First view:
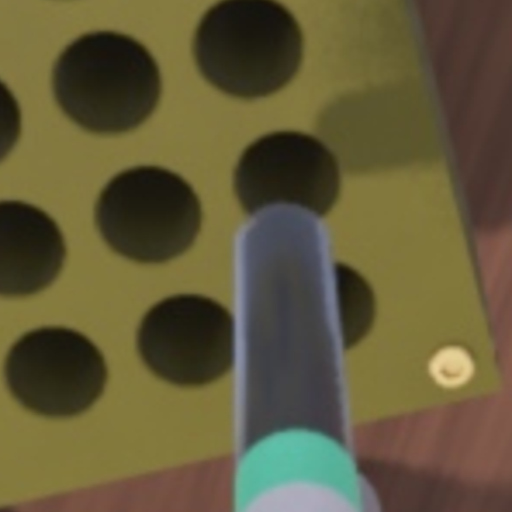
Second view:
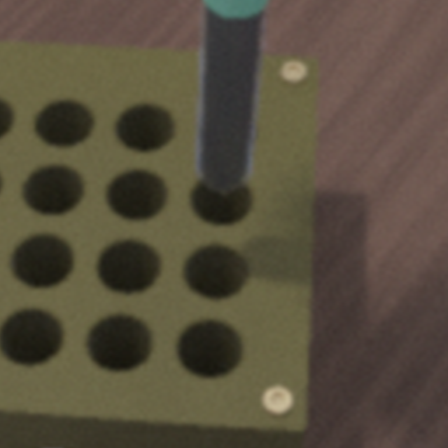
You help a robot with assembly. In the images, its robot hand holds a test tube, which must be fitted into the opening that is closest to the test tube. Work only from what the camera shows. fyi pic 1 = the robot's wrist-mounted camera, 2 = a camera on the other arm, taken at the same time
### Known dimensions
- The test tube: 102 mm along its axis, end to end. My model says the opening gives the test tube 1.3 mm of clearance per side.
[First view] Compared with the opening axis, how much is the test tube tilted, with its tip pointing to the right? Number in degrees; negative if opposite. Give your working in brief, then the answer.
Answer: Tip at (282, 243)
50 mm back along its center line: (296, 479)
If it were straight, that would be at (274, 470)
The difference has a component of 22.2 px to the right
At about 11.71 px/mm, that's 22.2 / 11.71 = 1.9 mm
Its rear end leans asin(1.9 / 50) = 2° that way, so its tip points to the left
Answer: -2
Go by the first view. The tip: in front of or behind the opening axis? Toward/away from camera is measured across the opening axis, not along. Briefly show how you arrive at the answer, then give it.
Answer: The first view: tip at (282, 243), opening at (287, 182)
The second view: tip at (223, 171), opening at (216, 271)
Let g be the gap along the axis, d the offset away from the first view's camera, and s the offset to the right in the first view
s ≈ -0.3 mm
In the first view it looks 6.6 mm out along the axis: 0.36 g + 0.93 d = 6.6
In the second view it looks 18.7 mm out along the axis: 0.52 g - 0.8 d - 0.3 s = 18.7
Solving: g = 29.3 mm, d = -4.2 mm
Answer: in front
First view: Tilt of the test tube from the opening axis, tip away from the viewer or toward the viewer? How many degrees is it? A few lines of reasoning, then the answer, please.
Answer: If it were straight, the test tube would be seen about 23° from end-on
It's seen about 24° from end-on
Its rear end leans 24 - 23 = 1° away from the viewer, so its tip points toward the viewer
Answer: toward, 1°
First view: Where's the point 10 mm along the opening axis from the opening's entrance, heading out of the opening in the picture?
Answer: (286, 212)
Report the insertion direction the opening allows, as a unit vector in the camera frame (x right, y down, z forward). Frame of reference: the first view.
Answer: [0.02, -0.40, 0.92]
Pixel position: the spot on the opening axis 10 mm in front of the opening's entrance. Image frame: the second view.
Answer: (216, 244)
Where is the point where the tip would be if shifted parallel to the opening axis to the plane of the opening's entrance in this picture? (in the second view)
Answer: (222, 254)
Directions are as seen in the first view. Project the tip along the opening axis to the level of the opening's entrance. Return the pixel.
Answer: (286, 149)
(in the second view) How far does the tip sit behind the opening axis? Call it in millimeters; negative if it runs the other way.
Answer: 4.1
